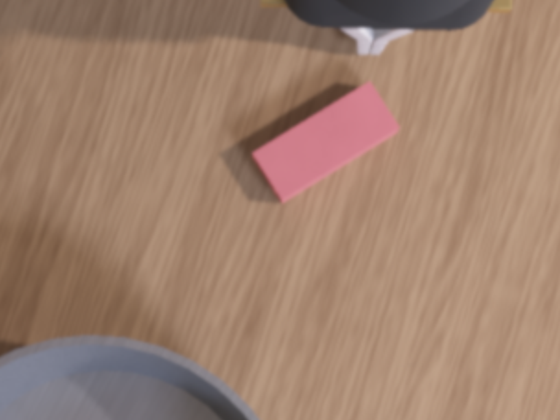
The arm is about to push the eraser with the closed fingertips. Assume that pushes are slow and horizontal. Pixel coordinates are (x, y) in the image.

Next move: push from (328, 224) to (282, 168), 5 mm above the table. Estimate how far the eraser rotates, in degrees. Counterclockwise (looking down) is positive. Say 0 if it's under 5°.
-34
